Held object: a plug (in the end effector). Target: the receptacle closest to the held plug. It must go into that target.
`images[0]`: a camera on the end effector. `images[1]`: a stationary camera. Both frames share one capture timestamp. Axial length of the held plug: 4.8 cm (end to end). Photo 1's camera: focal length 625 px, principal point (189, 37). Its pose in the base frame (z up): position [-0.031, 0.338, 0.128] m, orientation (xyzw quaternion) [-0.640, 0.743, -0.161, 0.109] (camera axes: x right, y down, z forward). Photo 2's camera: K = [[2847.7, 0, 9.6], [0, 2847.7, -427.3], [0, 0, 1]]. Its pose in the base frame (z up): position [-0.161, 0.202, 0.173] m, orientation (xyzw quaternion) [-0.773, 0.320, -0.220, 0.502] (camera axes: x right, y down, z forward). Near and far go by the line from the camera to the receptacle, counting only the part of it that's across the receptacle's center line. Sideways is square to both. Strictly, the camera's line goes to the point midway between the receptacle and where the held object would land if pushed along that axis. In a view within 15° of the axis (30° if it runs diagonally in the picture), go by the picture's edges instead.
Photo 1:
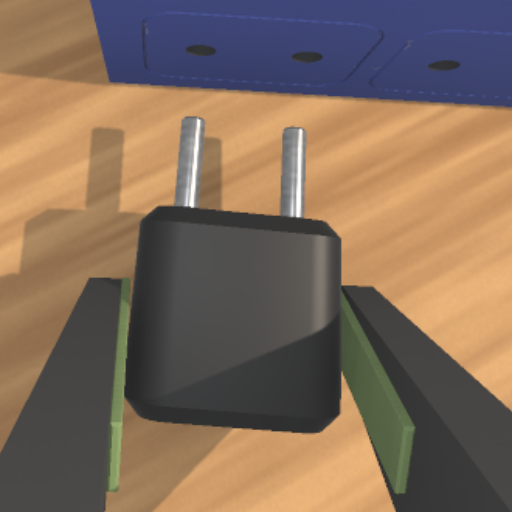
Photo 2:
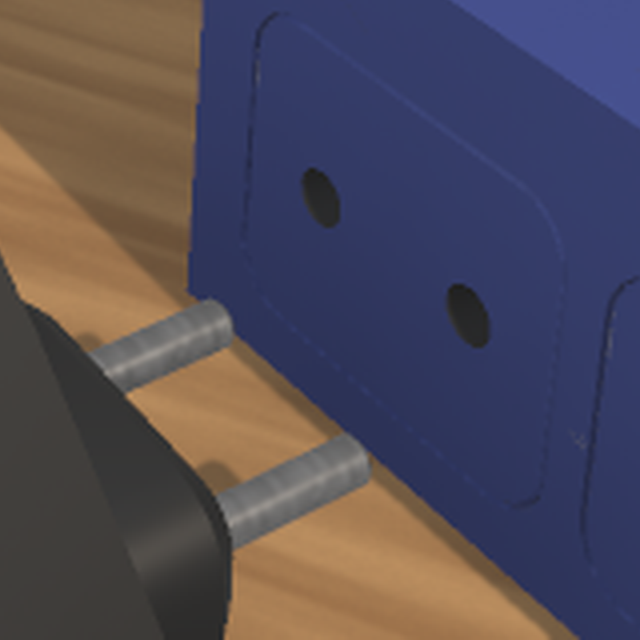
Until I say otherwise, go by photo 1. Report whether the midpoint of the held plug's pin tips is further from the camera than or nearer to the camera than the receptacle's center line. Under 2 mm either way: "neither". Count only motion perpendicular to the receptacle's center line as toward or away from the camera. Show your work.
Photo 1: tip at (244, 123), receptacle at (254, 53)
Photo 2: tip at (288, 387), receptacle at (392, 255)
Let g be the gap along the axis, d the offset away from photo 1's camera, and s the offset to the right in photo 1
s ≈ -1.6 mm
In photo 1 it looks 13.0 mm out along the axis: 0.93 g + 0.36 d = 13.0
In photo 2 it looks 6.5 mm across the axis (down is positive): 0.78 d + 0.62 s = 6.5
Solving: g = 10.3 mm, d = 9.6 mm
So: Further
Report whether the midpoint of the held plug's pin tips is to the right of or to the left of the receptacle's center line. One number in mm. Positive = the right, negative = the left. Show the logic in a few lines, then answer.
Tip at (244, 123), receptacle at (254, 53)
Gap along the axis ≈ 10.2 mm
Pushed straight in, it lands at (245, 71)
Its miss has a component of 8.5 px to the left
Scale that way ≈ 5.42 px/mm
Offset = 8.5 / 5.42 = 1.6 mm
So: -1.6
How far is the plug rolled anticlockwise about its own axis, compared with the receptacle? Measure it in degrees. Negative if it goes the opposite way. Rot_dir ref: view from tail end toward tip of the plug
-3
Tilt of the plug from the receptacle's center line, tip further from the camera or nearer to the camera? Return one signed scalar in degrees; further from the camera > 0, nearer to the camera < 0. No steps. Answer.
-3
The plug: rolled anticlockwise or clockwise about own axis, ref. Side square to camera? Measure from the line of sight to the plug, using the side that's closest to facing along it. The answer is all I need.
Clockwise
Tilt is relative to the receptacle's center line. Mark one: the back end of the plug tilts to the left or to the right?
left
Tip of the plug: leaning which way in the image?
Right
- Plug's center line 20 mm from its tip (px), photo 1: (237, 235)
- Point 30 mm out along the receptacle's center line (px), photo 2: (104, 380)
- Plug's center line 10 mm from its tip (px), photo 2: (191, 432)
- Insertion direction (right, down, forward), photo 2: [0.83, -0.21, 0.52]
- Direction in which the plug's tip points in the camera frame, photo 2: [0.85, -0.24, 0.47]
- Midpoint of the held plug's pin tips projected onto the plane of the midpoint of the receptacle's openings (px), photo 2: (381, 345)
